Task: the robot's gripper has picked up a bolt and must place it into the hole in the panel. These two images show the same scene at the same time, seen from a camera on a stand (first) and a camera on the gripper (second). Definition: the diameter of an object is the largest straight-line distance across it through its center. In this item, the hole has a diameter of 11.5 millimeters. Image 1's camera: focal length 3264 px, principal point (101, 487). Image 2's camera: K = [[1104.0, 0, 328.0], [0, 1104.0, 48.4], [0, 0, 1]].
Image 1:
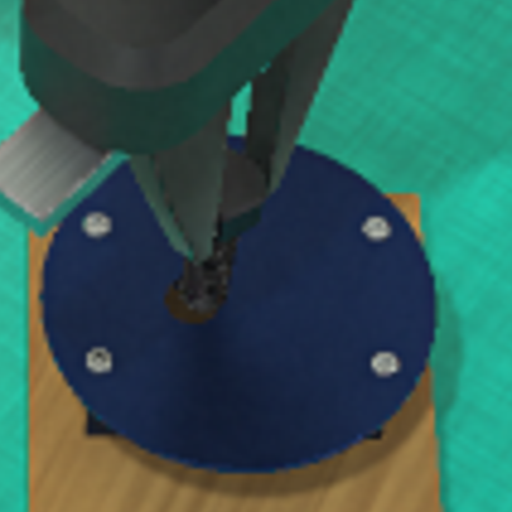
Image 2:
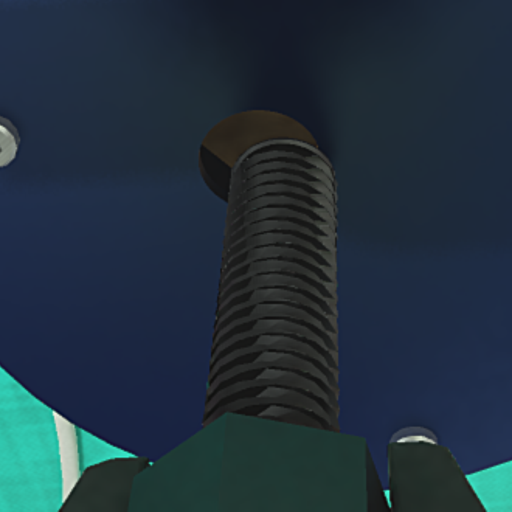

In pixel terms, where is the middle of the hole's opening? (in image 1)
(192, 299)

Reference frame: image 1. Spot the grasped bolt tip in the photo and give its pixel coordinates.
(203, 292)

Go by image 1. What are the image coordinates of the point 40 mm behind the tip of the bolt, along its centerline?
(221, 188)

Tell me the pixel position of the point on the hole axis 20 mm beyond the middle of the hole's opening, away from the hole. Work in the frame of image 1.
(199, 245)

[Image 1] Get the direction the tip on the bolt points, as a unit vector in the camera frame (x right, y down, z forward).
[-0.06, 0.45, 0.89]

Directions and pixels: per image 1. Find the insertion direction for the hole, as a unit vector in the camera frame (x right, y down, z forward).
[-0.04, 0.49, 0.87]

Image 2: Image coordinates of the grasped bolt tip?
(284, 177)

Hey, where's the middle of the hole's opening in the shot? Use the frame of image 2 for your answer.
(259, 161)

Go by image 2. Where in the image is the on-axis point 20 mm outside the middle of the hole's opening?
(250, 311)

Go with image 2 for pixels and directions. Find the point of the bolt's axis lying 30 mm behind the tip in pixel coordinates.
(269, 445)

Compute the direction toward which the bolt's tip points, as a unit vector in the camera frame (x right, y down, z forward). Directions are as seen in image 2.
[0.00, -0.53, 0.85]

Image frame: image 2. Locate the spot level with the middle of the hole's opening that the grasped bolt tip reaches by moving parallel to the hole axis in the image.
(284, 169)

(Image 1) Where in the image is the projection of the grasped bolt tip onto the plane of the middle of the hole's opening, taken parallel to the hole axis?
(203, 295)

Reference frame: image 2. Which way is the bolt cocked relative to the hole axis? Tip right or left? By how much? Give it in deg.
Right, 1°

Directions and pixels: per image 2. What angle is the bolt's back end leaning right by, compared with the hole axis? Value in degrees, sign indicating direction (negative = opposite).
-1

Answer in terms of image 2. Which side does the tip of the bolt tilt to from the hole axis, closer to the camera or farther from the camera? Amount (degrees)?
Closer, 2°

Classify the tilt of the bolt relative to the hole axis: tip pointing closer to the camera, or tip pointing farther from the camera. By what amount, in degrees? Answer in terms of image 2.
Closer, 2°

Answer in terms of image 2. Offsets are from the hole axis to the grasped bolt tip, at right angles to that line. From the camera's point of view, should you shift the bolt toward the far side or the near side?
The near side
